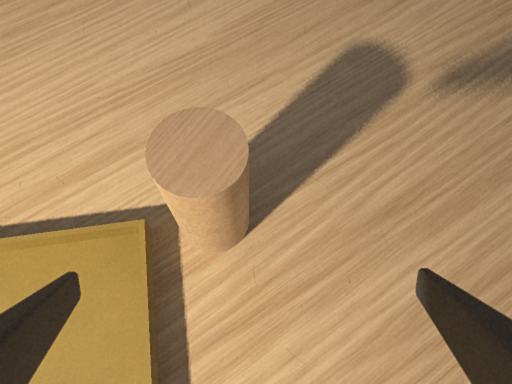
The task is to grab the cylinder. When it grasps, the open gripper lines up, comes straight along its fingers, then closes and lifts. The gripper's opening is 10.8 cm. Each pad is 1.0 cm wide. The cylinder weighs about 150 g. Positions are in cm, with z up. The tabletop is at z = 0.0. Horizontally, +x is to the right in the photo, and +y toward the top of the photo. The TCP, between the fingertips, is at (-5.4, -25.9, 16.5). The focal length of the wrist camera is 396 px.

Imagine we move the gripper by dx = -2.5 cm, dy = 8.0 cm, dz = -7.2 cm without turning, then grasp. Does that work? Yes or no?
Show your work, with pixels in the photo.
Open fingertips: (108, 160) and (300, 159)
Their height above the table: 9.3 cm
Way in: clear.
The fingers overlap it by 2.9 cm from their tips.
Width at the pads: 5.2 cm
Once gripped, the pads press on it head-on.
Weight: about 150 g
Center of mass: (207, 191)
The pads can hold that.
Answer: Yes

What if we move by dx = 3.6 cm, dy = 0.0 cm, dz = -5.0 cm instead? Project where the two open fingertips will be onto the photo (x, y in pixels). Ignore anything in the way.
(207, 303) and (452, 300)
